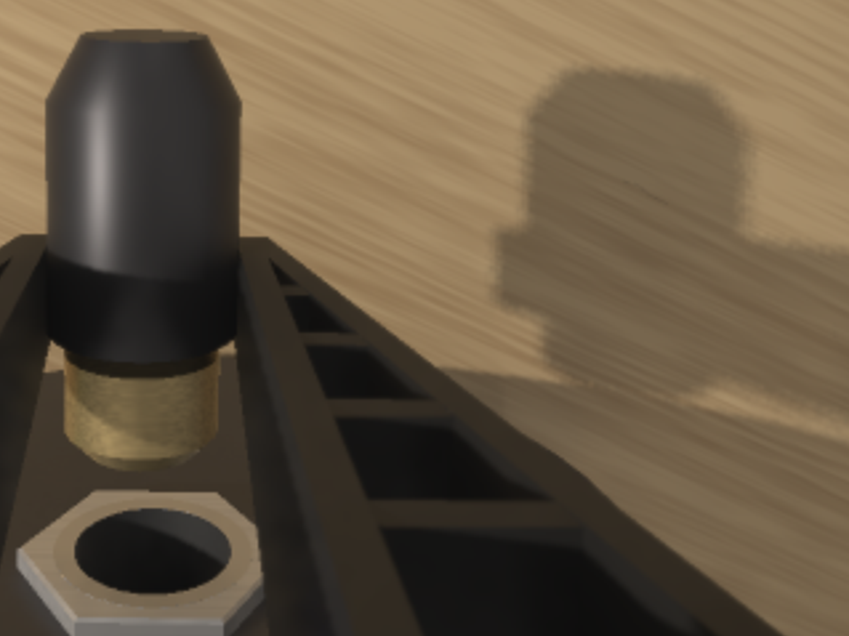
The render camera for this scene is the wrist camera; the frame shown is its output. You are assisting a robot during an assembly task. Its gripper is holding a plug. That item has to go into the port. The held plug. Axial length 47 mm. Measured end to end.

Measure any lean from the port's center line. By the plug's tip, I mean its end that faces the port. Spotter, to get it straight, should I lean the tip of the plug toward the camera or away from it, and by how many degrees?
Away from the camera, 3°
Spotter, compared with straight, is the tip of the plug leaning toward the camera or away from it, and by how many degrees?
Toward the camera, 3°
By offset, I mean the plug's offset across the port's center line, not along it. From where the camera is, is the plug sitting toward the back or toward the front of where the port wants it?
back
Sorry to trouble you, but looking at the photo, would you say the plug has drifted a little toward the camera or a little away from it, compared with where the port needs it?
away
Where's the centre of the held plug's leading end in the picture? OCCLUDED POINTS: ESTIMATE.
x=141, y=448
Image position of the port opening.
x=152, y=549
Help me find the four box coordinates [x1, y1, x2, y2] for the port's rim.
[74, 508, 231, 594]
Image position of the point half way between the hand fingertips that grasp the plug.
x=143, y=285
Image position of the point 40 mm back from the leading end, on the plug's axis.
x=143, y=97
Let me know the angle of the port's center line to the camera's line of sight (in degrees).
59 deg
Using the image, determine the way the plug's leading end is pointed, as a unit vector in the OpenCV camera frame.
[-0.01, 0.99, 0.16]
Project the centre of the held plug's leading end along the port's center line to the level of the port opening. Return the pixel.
x=140, y=544
